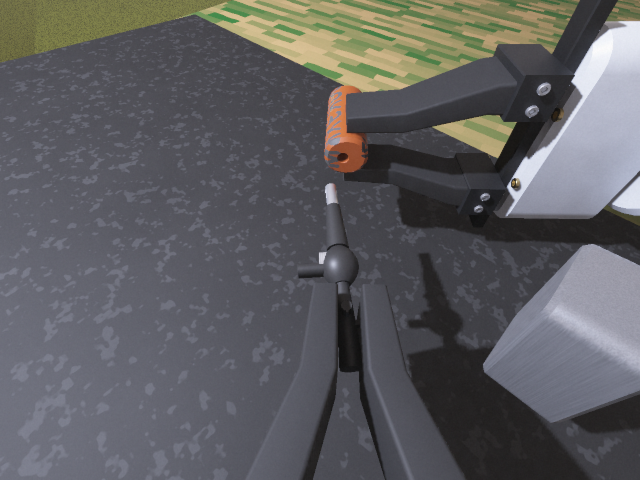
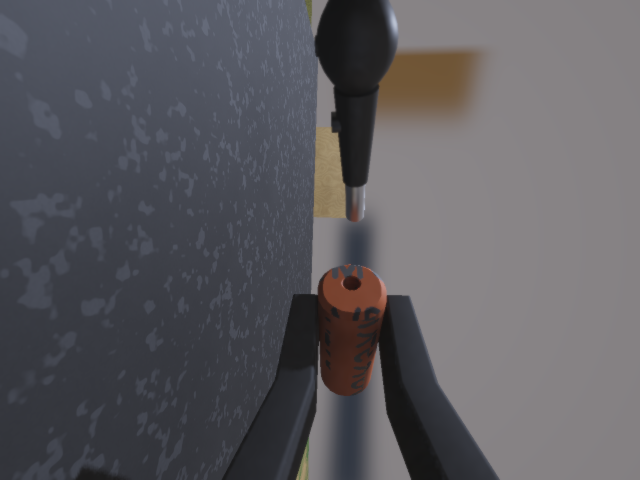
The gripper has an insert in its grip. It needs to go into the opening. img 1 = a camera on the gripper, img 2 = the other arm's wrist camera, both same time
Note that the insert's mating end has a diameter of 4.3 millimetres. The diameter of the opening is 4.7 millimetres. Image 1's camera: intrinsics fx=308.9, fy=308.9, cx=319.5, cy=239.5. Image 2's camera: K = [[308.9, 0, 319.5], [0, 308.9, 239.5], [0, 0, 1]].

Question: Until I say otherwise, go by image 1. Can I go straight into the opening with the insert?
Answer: No. Tilt the insert's tail end 7 degrees left and 3 degrees towards the camera, pivoting on its tip. Move the insert 4.6 mm right. Then push it straight in.
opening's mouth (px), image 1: (343,157)
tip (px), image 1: (330,187)
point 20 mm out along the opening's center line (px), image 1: (342,189)
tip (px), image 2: (354,215)
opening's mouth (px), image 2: (351,283)
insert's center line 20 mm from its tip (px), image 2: (355,139)
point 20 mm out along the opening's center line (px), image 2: (355,224)
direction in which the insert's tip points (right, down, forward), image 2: [0.08, 0.66, 0.75]
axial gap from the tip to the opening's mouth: 19.0 mm
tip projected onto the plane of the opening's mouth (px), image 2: (350,270)
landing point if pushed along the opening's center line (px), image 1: (332,157)

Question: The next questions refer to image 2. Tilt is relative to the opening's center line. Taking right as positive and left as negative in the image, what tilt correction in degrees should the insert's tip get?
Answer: -2°

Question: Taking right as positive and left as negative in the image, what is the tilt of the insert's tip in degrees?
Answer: 2°
